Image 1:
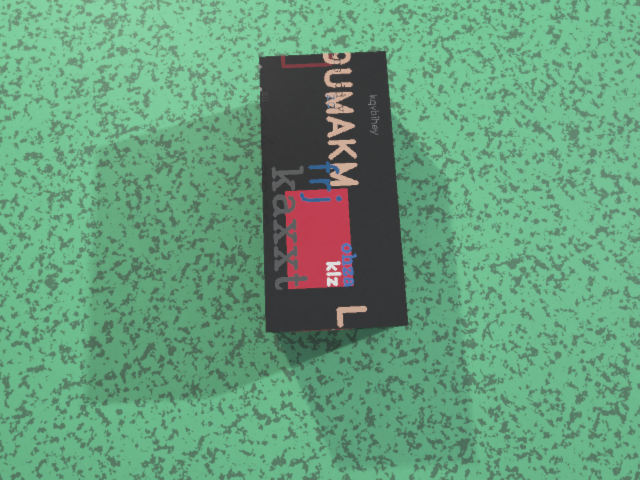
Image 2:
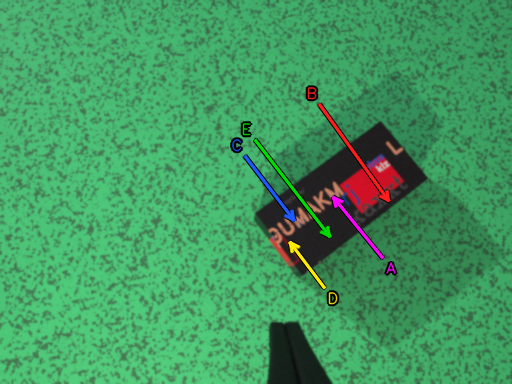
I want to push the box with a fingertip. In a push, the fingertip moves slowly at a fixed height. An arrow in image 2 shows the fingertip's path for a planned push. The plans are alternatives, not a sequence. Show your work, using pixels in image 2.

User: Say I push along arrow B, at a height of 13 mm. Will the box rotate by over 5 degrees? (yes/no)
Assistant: Center of mass: (337, 200)
Path: (319, 104) to (388, 200)
Looking along the push, its line passes 31 mm left of the center of mass.
Pushing on the left turns it clockwise.
Answer: yes

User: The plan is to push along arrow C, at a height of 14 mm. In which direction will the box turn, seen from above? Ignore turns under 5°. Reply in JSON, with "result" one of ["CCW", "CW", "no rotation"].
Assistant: Center of mass: (337, 200)
Path: (245, 156) to (293, 219)
Looking along the push, its line passes 32 mm right of the center of mass.
Pushing on the right turns it counterclockwise.
Answer: {"result": "CCW"}

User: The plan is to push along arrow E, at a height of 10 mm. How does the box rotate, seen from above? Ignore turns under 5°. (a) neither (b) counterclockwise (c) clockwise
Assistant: Center of mass: (337, 200)
Path: (255, 140) to (329, 235)
Looking along the push, its line passes 18 mm right of the center of mass.
Pushing on the right turns it counterclockwise.
Answer: b
